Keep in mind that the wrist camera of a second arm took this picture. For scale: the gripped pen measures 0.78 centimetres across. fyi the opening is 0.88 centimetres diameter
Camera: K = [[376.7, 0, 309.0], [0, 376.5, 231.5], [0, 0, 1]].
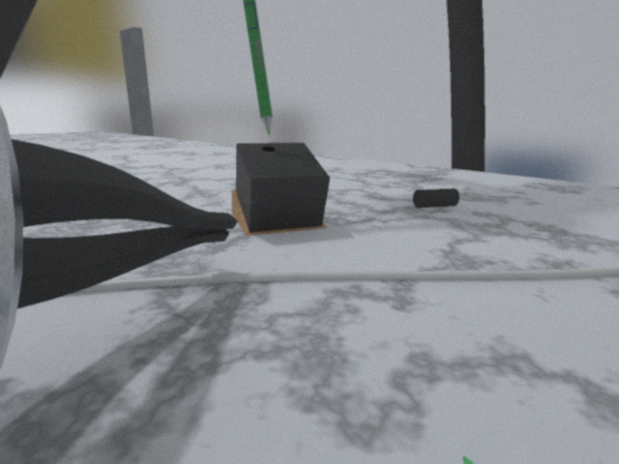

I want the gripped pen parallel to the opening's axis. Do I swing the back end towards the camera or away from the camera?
towards
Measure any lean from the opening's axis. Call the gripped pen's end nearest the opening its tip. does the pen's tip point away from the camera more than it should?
no
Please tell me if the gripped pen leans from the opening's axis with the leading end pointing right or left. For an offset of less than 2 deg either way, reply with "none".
right
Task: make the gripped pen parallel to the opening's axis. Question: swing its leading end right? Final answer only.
no
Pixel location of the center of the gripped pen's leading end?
[269, 135]
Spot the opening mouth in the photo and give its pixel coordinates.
[268, 148]
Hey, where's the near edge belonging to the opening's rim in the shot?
[268, 151]
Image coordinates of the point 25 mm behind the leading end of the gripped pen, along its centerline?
[263, 94]
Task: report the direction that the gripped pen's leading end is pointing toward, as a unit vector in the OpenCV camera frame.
[0.14, 0.99, 0.08]
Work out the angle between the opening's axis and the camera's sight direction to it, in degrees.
67
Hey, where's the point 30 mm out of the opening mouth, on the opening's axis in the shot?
[271, 101]
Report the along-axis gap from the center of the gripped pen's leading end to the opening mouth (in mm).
9
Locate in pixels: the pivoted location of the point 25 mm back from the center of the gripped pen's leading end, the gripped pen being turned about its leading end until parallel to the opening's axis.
[271, 94]
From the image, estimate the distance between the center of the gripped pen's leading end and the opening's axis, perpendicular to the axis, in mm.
0
